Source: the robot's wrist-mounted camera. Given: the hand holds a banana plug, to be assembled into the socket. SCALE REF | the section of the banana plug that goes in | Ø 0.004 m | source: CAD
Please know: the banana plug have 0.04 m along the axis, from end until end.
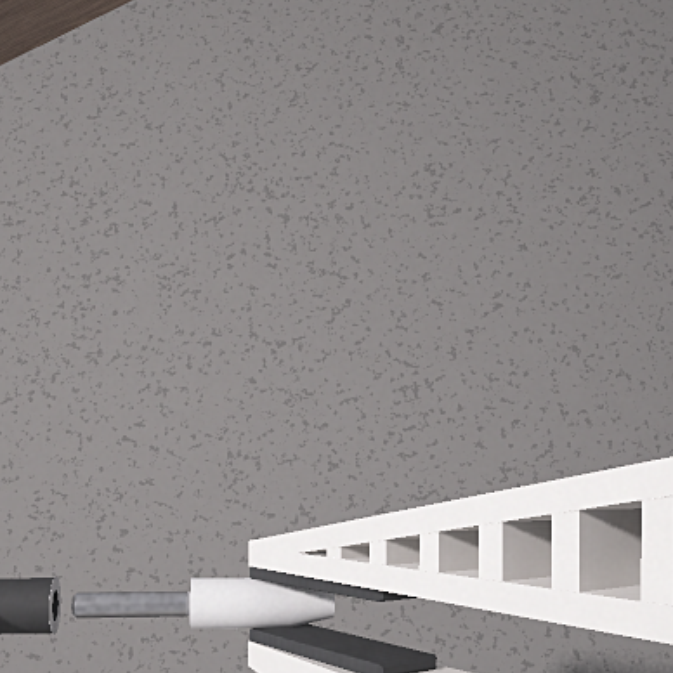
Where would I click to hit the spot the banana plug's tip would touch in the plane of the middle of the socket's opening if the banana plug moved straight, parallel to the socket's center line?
(55, 605)
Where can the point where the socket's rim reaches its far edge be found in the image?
(58, 605)
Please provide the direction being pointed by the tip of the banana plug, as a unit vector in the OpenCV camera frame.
[-0.99, 0.00, -0.12]
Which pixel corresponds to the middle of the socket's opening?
(55, 605)
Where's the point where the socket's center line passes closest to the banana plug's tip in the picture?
(73, 605)
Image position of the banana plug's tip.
(73, 605)
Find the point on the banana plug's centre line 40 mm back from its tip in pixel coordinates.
(329, 601)
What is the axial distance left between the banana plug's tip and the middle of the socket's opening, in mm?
2.7 mm
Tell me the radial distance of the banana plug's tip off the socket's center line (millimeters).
0.0 mm
